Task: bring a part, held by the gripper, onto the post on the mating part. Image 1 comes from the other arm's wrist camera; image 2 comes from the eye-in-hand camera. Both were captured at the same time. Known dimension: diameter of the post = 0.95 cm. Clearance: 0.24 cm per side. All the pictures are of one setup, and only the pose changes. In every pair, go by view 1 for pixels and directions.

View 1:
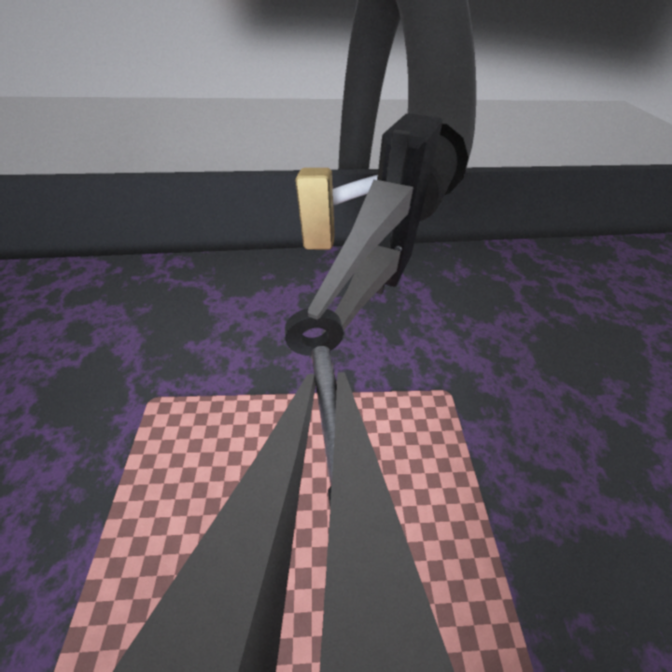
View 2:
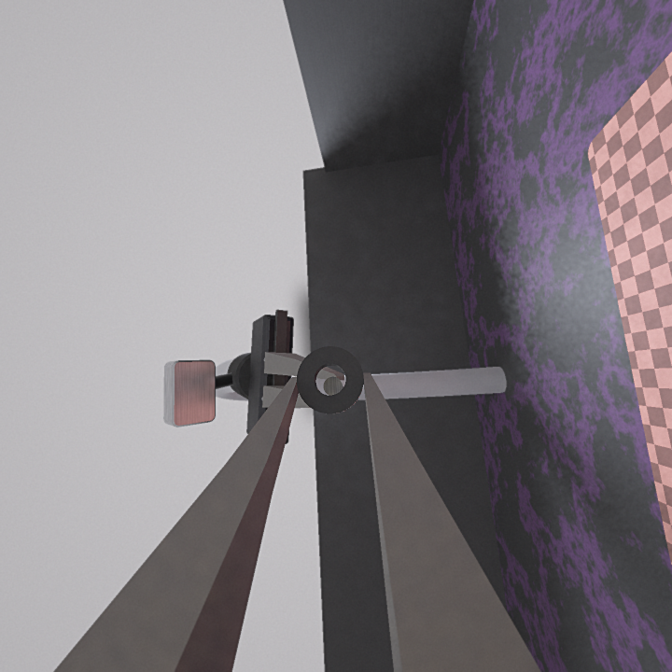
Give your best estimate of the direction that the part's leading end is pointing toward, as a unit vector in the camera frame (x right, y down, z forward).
[0.16, 0.74, -0.65]

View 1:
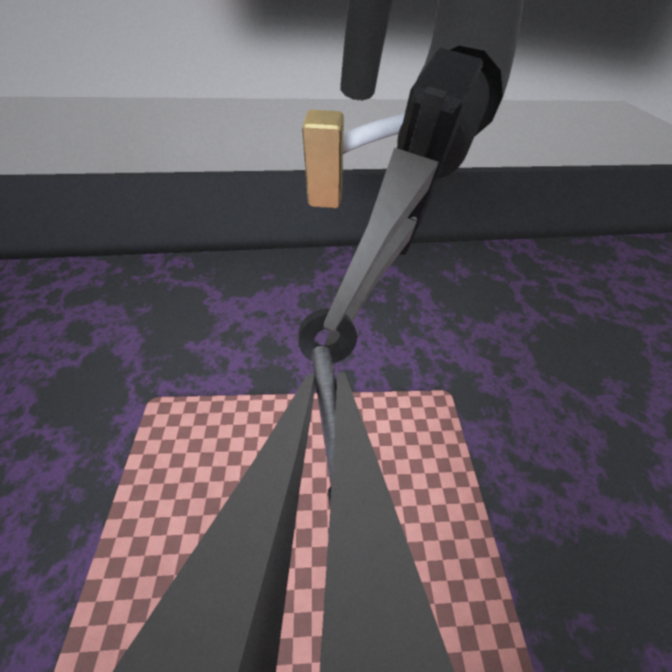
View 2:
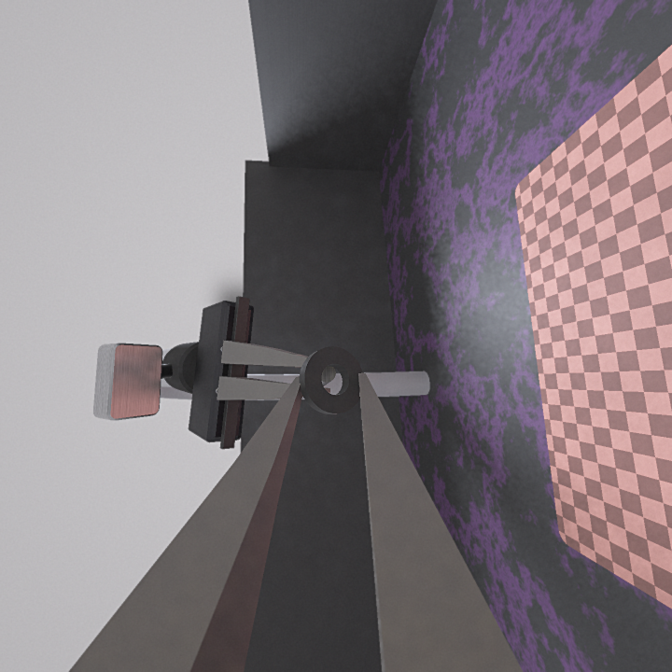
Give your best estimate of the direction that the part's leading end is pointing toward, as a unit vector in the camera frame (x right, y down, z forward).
[0.16, 0.51, -0.84]

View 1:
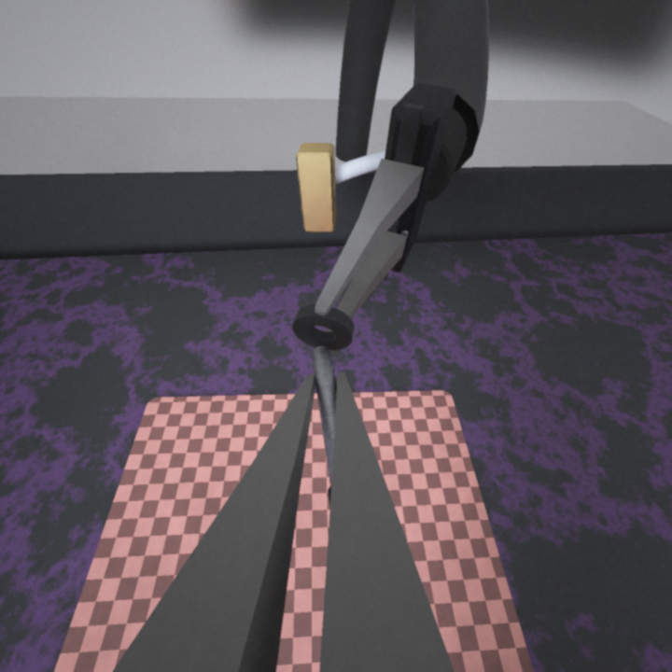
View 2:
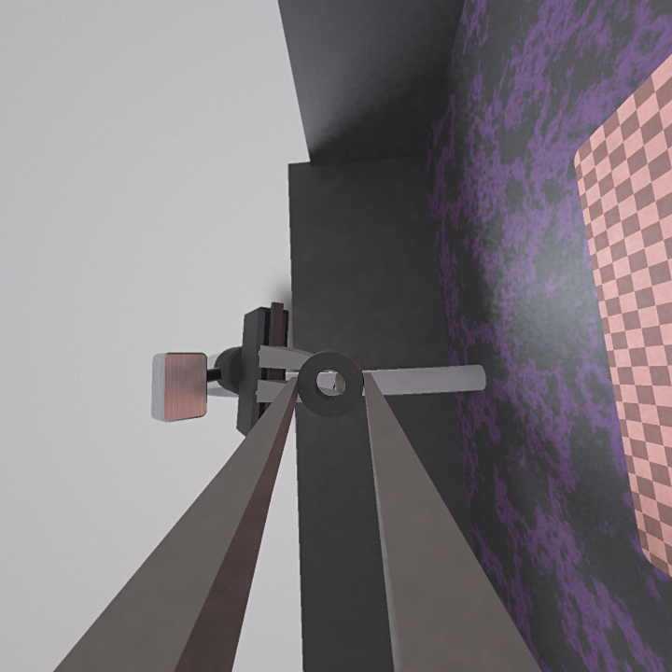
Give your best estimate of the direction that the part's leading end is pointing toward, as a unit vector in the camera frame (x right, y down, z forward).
[-0.20, 0.82, -0.53]
